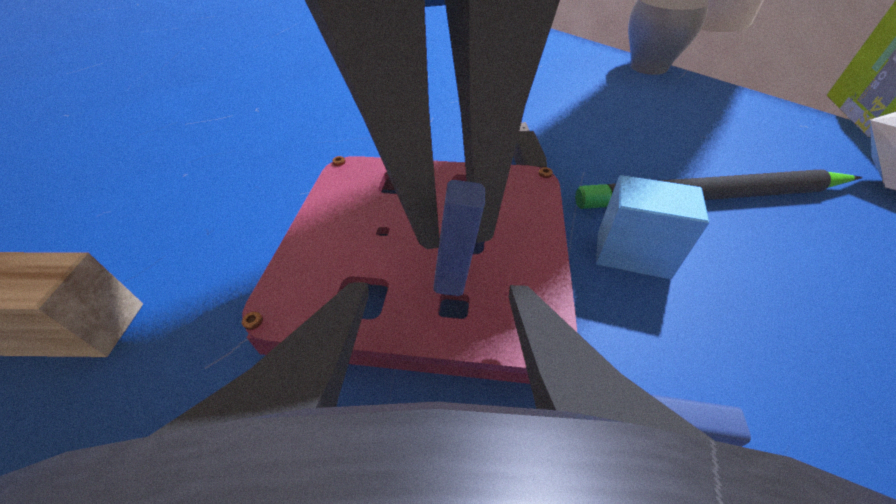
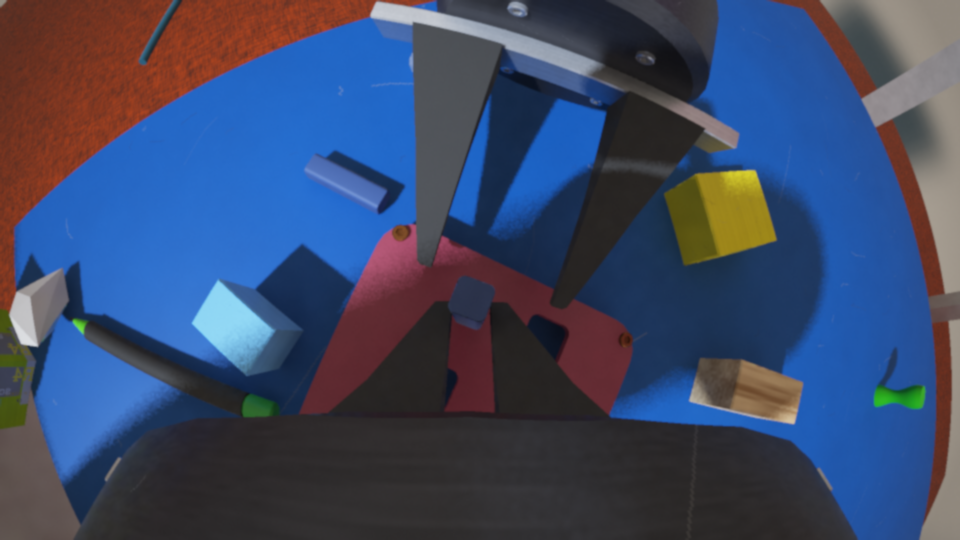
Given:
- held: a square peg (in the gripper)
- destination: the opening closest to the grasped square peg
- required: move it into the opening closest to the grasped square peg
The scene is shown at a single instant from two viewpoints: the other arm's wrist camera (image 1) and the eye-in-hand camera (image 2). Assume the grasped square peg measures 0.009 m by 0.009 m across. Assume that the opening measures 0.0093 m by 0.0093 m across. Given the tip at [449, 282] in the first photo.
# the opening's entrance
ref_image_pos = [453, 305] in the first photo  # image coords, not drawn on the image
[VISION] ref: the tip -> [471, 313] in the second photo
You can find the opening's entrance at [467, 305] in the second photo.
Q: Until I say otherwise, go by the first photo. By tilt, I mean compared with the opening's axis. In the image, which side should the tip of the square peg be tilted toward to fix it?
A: Right
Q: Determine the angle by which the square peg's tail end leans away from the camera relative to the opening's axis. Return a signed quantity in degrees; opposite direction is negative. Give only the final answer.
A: 0
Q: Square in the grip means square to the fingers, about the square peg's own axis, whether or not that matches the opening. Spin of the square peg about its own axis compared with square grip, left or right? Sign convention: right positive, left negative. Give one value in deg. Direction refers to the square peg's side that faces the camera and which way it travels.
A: -20
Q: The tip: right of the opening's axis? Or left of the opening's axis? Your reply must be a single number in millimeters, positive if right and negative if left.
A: -1.3
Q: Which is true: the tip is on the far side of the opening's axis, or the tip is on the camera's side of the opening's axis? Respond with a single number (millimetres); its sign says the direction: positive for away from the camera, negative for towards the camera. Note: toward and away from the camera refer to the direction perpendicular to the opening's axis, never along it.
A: 2.6
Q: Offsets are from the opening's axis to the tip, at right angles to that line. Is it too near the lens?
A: No
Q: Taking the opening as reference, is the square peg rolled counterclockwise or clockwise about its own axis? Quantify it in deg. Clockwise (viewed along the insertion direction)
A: counterclockwise, 3°
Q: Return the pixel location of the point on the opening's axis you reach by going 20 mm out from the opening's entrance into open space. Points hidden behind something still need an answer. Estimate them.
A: [453, 262]
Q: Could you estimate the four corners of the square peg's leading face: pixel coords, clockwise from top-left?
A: [435, 269], [464, 273], [463, 297], [432, 293]
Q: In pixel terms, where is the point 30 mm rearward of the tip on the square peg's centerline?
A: [463, 206]
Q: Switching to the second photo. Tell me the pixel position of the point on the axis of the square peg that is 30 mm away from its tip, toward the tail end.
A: [471, 300]
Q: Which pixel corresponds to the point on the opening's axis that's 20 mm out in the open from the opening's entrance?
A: [475, 300]
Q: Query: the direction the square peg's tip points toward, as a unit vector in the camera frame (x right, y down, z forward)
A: [-0.03, 0.21, 0.98]
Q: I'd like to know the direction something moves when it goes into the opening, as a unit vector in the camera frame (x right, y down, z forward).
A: [-0.15, 0.16, 0.98]
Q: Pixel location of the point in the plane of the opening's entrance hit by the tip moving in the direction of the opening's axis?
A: [468, 314]
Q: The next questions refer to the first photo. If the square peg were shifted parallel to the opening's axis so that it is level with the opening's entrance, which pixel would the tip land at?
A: [449, 298]
